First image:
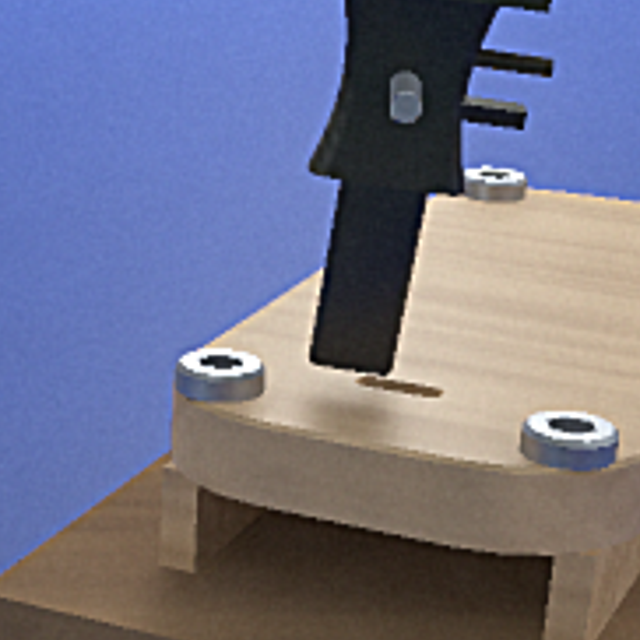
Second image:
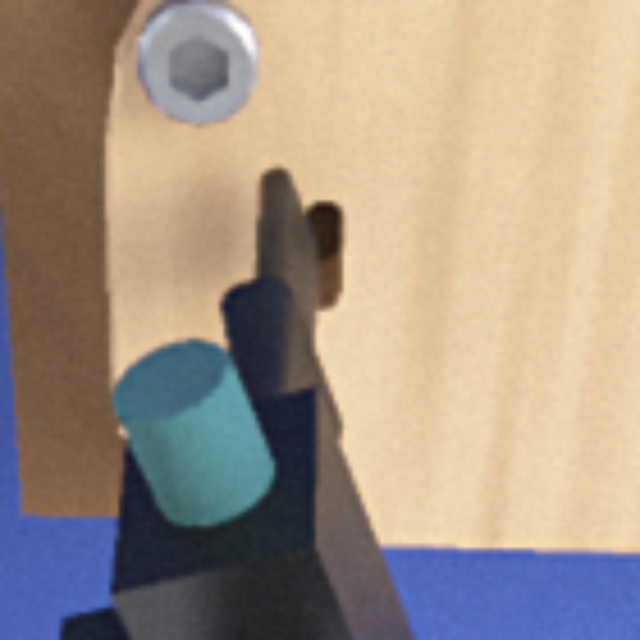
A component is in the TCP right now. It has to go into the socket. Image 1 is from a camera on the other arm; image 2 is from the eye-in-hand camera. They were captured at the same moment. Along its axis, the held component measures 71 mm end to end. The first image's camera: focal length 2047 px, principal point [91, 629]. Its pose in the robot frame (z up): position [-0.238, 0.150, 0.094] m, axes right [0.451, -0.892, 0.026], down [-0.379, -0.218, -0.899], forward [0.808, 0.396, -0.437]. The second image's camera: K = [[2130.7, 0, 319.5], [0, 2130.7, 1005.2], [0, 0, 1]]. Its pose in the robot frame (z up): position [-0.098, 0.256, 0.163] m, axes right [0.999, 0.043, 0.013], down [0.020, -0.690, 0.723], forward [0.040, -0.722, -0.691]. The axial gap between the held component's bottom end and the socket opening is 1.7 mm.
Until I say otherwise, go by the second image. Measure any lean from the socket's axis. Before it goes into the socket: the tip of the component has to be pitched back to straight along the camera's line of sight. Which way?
Away from the lens
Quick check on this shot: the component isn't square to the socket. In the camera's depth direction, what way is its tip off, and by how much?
Toward the camera, 6°
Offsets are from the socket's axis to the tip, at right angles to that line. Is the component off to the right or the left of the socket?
It's off to the left.
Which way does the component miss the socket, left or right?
left
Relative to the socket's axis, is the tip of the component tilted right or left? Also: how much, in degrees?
1 degree right
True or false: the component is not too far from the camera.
True
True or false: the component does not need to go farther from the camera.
False
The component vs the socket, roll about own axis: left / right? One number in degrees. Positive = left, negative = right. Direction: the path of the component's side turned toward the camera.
20
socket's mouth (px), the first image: [399, 386]
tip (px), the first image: [349, 366]
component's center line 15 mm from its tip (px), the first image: [386, 175]
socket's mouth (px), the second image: [322, 256]
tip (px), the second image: [289, 214]
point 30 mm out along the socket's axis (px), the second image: [331, 542]
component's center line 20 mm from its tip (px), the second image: [281, 430]
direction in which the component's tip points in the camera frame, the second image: [0.01, -0.79, 0.61]
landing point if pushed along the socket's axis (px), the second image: [288, 201]
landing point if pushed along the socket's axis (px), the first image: [348, 387]
